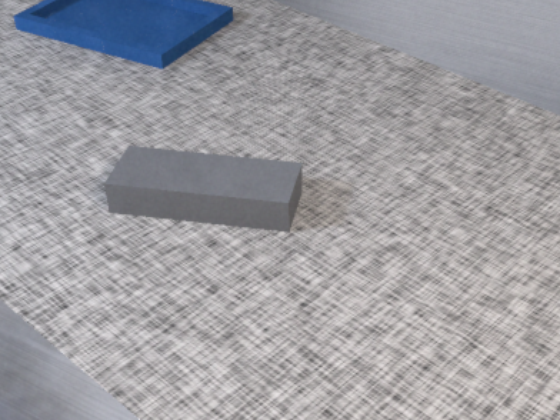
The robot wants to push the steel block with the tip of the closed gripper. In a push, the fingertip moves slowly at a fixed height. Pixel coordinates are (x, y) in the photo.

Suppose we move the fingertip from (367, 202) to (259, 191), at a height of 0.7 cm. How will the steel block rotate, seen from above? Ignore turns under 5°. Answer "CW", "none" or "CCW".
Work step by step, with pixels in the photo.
In the photo, it goes mostly left.
The center of mass is at (206, 187).
The push's line passes through the center of mass.
Pushing left, through the center of mass, slides it with almost no turn.
Answer: none
